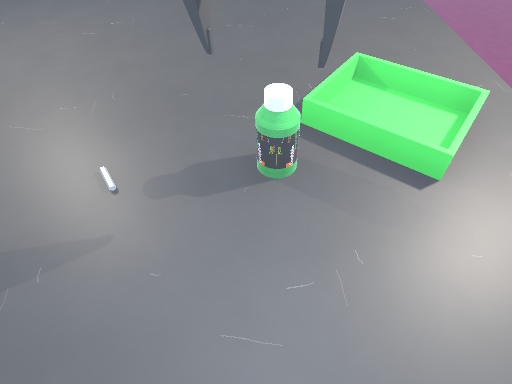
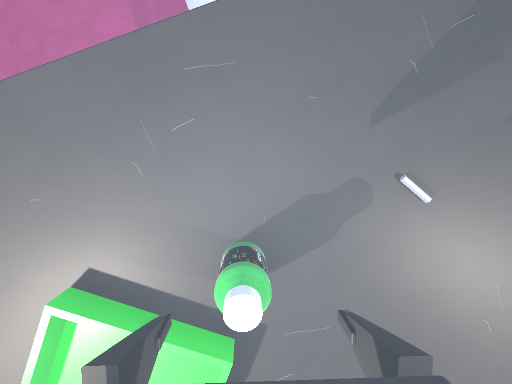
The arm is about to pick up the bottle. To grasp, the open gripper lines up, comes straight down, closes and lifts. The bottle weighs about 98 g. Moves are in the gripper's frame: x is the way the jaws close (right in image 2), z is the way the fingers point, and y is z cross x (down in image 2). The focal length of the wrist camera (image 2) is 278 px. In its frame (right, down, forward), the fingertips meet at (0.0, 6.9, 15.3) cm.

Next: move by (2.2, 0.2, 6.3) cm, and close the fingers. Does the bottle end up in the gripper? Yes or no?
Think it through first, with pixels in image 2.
Open fingertips: (221, 274) and (338, 272)
Their height above the table: 7.5 cm
Way in: clear.
The fingers overlap it by 0.3 cm from their tips.
They only catch its edge, so the first finger pushes it aside.
Answer: No
